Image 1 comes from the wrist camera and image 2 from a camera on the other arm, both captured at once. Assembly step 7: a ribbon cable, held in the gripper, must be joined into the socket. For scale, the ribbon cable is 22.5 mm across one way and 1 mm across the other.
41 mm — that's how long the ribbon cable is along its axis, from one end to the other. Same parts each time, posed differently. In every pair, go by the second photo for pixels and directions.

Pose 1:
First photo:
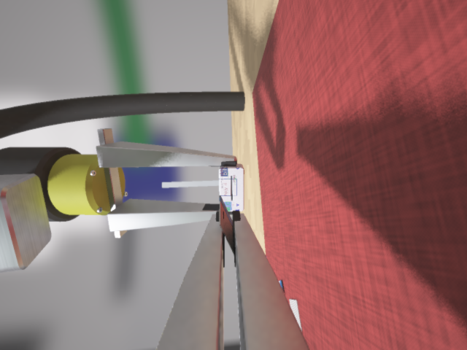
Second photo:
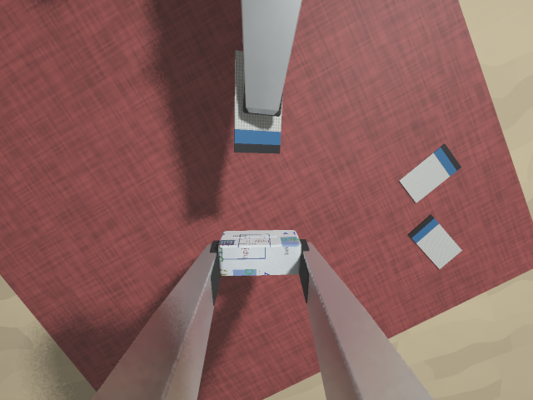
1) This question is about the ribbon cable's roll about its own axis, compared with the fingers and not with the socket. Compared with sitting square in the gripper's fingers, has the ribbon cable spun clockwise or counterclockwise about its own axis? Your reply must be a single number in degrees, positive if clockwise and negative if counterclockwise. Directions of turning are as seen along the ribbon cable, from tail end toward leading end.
-21
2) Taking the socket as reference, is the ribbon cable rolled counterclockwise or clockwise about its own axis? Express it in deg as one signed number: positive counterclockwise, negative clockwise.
22
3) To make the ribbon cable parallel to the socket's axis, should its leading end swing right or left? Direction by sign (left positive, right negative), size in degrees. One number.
-3
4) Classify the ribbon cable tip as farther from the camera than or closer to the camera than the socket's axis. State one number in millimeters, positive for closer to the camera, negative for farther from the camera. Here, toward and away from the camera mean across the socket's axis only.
5
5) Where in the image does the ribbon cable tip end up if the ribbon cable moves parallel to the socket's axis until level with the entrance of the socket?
(258, 241)
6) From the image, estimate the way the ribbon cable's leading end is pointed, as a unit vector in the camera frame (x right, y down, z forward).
[-0.04, 0.97, 0.24]

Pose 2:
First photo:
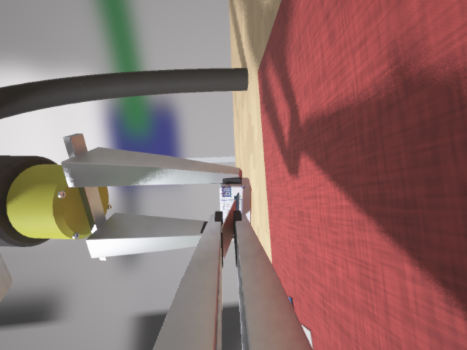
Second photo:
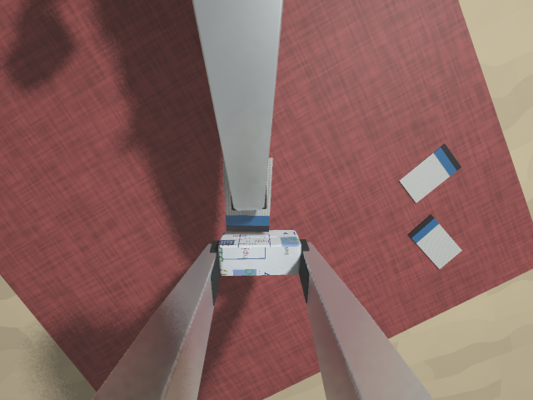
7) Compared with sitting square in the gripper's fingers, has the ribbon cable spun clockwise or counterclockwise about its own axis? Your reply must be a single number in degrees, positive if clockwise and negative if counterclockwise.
0
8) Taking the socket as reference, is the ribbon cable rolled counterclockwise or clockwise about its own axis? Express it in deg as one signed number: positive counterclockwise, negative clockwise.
0
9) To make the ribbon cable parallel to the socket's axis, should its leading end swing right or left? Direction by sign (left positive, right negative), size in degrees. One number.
-2
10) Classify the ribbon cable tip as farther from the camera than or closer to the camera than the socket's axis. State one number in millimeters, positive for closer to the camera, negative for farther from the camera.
-2
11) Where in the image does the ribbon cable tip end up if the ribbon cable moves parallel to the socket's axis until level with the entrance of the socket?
(247, 236)
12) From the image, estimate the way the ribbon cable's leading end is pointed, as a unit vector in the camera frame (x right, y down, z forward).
[-0.04, 0.86, 0.51]

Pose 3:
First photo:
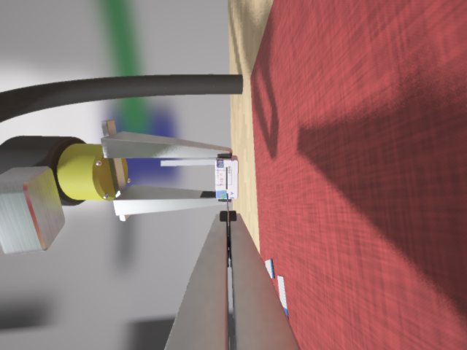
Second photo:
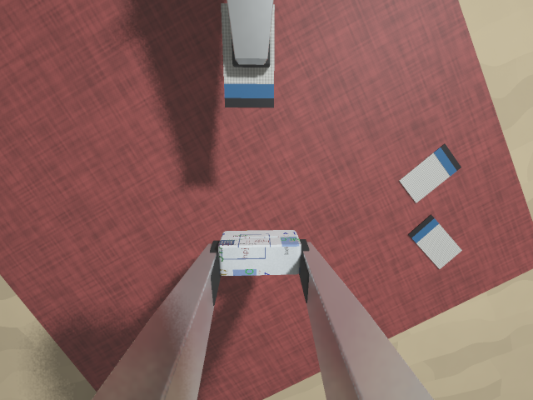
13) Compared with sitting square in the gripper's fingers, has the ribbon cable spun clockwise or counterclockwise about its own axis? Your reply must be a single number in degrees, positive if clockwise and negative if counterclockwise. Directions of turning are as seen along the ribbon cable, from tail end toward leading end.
0
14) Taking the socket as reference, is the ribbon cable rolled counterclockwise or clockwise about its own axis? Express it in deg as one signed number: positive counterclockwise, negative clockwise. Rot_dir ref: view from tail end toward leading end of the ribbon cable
1
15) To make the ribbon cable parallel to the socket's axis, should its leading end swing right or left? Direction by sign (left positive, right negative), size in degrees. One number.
0
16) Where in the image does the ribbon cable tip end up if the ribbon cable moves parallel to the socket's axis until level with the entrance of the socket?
(252, 237)
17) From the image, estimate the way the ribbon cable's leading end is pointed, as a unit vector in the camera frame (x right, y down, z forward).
[0.00, 0.97, 0.26]
